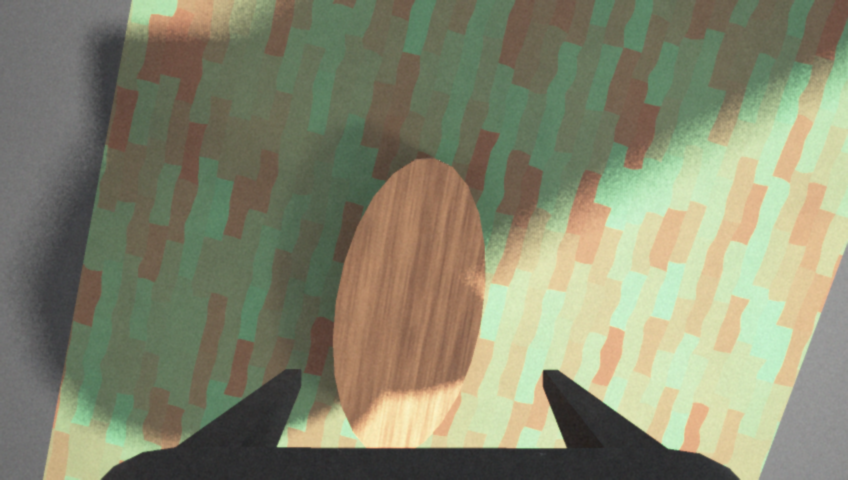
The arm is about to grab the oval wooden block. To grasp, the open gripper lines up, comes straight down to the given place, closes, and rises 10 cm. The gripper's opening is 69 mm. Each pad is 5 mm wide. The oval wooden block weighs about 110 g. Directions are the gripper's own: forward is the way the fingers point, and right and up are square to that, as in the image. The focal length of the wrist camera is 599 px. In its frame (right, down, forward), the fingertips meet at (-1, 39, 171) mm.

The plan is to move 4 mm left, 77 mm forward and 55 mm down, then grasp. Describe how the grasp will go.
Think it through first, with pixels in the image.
Open fingertips: (331, 432) and (492, 433)
Their height above the table: 20 mm
Way in: clear.
The fingers overlap it by 14 mm from their tips.
They meet a corner or a slope.
That's too steep for friction to hold.
Answer: It slips out as the fingers close.

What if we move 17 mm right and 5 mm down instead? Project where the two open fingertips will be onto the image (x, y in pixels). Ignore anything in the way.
(362, 393) and (602, 394)

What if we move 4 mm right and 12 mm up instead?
(315, 334) and (559, 335)

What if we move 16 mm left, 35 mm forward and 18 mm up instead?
(273, 288) and (476, 288)

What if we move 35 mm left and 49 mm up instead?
(167, 204) and (419, 205)

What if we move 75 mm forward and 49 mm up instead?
(335, 188) and (509, 189)

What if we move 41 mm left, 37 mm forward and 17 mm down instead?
(205, 383) and (402, 384)

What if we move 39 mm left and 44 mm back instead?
(76, 453) and (399, 453)
